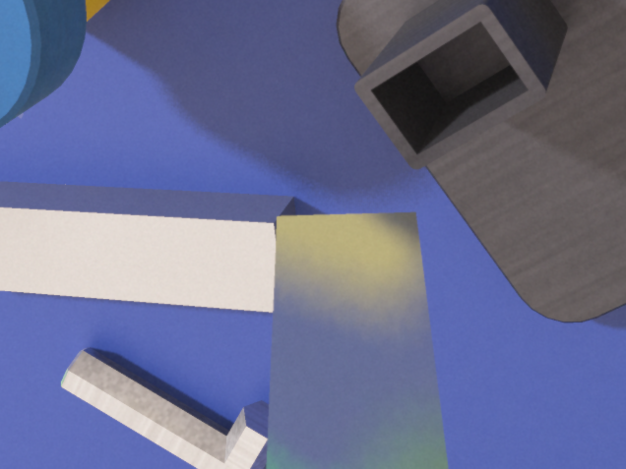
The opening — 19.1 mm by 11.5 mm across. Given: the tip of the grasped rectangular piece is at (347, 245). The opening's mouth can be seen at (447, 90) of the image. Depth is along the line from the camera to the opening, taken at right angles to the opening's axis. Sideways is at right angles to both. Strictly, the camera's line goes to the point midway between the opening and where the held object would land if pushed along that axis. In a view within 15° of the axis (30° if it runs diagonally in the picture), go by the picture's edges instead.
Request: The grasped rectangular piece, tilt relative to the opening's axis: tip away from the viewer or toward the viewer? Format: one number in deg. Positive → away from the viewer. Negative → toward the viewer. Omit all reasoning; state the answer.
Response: -3
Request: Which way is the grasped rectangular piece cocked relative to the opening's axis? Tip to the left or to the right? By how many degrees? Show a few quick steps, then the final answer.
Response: Tip at (347, 245)
30 mm back along its center line: (354, 419)
If it were straight, that would be at (270, 373)
The difference has a component of 96.0 px to the right
At about 8.85 px/mm, that's 96.0 / 8.85 = 10.8 mm
Its back end leans asin(10.8 / 30) = 21° that way, so its tip points to the left
Answer: left, 21 degrees
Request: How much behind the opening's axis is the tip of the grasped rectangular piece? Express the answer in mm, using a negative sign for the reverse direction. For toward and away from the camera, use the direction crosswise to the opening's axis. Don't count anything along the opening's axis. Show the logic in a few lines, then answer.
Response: Tip at (347, 245), opening at (447, 90)
Gap along the axis ≈ 11.5 mm
Pushed straight in, it lands at (369, 207)
Its miss has a component of 140.9 px away from the viewer
Scale that way ≈ 6.21 px/mm
Offset = 140.9 / 6.21 = 22.7 mm
Answer: 22.7
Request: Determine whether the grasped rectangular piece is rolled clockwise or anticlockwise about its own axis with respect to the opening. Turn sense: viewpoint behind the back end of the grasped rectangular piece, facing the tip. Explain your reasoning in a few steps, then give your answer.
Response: Across its tip, its midline runs from (278, 247) to (415, 243)
Matched to the opening, that would run from (295, 278) to (401, 210)
So it's rolled about 38° clockwise
Answer: clockwise
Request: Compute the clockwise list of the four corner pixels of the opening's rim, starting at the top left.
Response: (370, 90), (480, 21), (528, 90), (417, 154)
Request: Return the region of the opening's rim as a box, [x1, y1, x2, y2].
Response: [370, 21, 528, 154]
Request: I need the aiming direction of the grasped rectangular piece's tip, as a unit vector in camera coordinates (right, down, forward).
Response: [-0.07, -0.54, 0.84]
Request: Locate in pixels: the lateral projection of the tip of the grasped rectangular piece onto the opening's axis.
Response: (429, 121)
